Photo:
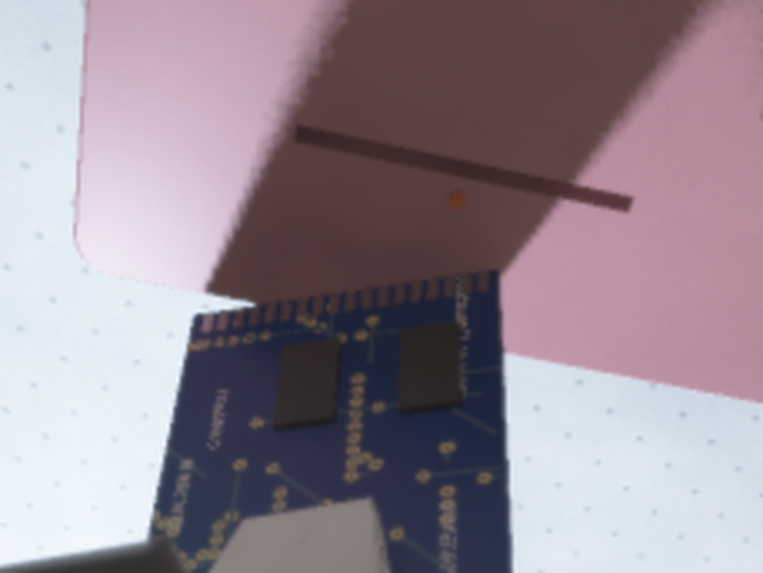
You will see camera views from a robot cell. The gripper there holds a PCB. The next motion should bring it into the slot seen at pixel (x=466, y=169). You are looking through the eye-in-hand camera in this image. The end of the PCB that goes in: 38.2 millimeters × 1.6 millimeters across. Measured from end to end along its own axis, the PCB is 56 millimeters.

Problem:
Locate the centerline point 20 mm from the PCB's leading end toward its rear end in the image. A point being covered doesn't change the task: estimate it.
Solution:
(334, 408)
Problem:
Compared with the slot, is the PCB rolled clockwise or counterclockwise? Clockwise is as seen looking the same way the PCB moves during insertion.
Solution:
counterclockwise
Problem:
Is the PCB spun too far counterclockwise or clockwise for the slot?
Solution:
Counterclockwise
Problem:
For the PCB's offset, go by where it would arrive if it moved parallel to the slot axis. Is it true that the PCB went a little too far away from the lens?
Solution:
Yes
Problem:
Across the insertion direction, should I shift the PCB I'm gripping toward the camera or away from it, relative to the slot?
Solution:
I should shift it toward the camera.
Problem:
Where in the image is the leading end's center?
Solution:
(343, 296)
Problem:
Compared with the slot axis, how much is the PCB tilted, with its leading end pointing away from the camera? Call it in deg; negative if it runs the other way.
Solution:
0
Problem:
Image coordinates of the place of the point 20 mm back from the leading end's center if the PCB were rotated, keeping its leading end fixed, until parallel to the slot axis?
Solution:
(334, 408)
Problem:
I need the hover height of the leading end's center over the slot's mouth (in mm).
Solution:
0.2
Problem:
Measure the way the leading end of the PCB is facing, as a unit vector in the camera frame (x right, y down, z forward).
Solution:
[0.05, -0.75, 0.66]
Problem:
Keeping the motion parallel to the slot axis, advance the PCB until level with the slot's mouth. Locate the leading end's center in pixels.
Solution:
(344, 295)
